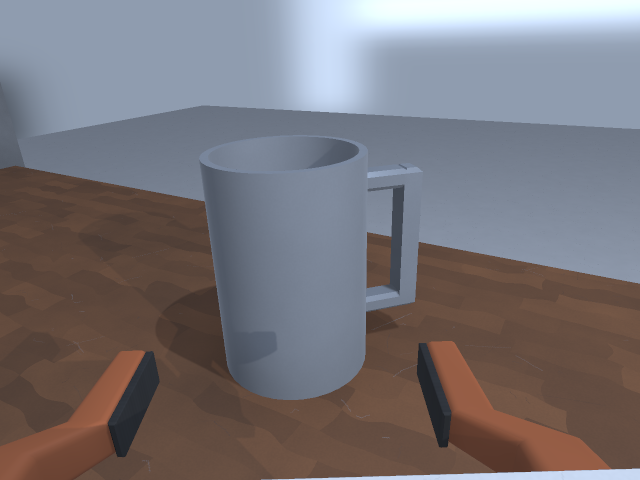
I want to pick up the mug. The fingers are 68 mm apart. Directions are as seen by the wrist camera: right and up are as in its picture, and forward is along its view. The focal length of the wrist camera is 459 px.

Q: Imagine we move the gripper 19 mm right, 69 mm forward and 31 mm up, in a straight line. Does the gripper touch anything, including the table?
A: Yes.

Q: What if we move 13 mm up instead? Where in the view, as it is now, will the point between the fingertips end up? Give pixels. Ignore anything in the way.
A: (287, 310)

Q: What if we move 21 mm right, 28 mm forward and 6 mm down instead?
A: (357, 357)

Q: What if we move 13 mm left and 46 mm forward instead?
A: (259, 328)

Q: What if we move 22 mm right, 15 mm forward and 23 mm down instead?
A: (366, 427)
